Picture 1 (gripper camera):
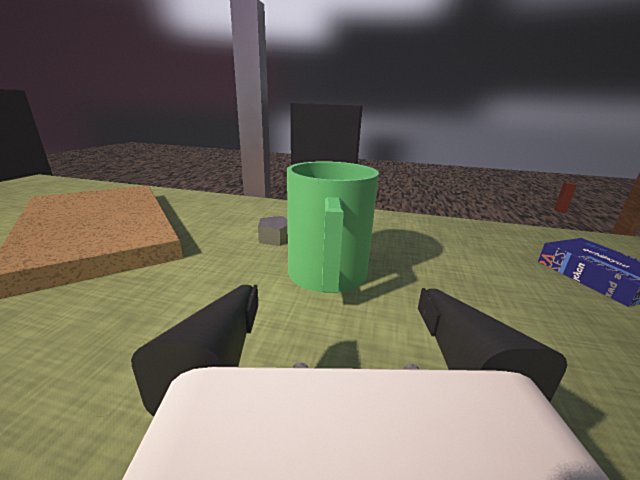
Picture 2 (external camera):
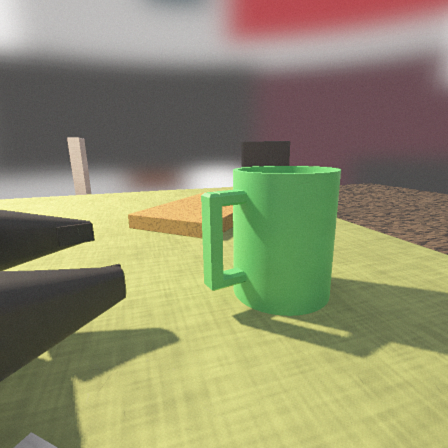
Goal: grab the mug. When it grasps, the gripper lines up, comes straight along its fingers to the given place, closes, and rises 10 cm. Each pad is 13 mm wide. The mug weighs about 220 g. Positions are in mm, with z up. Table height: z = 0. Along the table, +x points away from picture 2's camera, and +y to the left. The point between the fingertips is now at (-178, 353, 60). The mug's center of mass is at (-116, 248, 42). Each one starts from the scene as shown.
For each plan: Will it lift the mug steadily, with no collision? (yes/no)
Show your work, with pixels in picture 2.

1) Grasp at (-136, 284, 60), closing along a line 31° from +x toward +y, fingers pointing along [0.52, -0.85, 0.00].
Open fingertips: (202, 215) and (268, 242)
Their height above the table: 60 mm
Way in: clear.
The fingers overlap it by 19 mm from their tips.
Width at the pads: 11 mm
Once gripped, the pads press on it head-on.
Weight: about 220 g
Center of mass: (275, 241)
The pads can hold that.
Answer: yes

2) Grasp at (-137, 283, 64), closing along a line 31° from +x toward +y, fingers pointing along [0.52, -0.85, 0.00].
Open fingertips: (203, 211) and (270, 237)
Their height above the table: 64 mm
Way in: clear.
The fingers overlap it by 19 mm from their tips.
Width at the pads: 11 mm
Once gripped, the pads press on it head-on.
Weight: about 220 g
Center of mass: (275, 241)
The pads can hold that.
Answer: yes
